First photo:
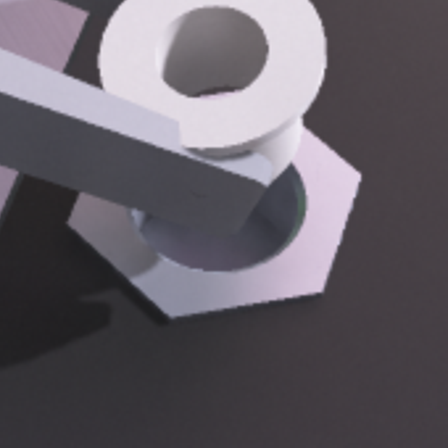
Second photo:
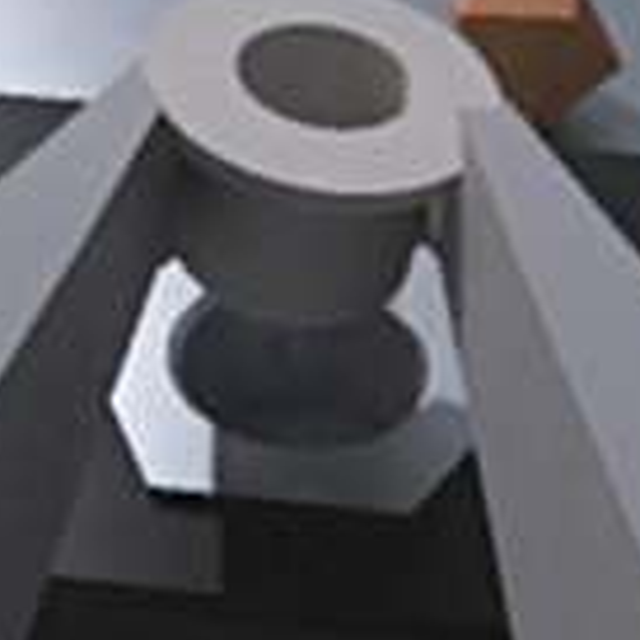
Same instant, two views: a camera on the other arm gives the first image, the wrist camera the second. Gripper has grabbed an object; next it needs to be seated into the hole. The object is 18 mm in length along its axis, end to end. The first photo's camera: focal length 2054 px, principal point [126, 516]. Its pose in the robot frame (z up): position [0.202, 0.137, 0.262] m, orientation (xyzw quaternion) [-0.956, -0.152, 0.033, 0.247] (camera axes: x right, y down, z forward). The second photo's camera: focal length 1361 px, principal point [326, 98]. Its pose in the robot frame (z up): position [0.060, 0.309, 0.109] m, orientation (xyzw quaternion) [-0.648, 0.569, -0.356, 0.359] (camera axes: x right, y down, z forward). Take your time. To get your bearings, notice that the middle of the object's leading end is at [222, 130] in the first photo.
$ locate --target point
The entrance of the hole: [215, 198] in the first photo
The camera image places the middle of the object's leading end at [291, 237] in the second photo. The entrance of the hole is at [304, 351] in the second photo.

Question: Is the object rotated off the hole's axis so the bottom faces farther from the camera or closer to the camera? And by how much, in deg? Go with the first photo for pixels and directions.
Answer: Farther, 6°
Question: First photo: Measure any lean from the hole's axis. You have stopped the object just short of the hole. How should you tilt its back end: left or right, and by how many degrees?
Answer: Right, 7°
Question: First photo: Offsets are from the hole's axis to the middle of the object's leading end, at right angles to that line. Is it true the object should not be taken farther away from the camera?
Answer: Yes
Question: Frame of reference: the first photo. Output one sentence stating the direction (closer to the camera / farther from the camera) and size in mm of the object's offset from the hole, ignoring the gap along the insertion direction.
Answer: The object is 2 mm farther from the camera.
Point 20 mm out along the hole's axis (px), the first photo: [223, 107]
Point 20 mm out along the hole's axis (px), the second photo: [314, 171]
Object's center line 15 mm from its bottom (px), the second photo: [318, 103]
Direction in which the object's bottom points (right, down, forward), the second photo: [-0.17, 0.80, 0.58]
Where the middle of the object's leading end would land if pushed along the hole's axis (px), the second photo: [286, 351]
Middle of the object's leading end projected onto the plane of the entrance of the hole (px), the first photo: [217, 189]
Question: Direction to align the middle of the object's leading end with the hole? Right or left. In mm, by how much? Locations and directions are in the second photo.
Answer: Right, 2 mm
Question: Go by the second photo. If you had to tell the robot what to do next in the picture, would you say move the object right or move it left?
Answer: I'd say move it right.
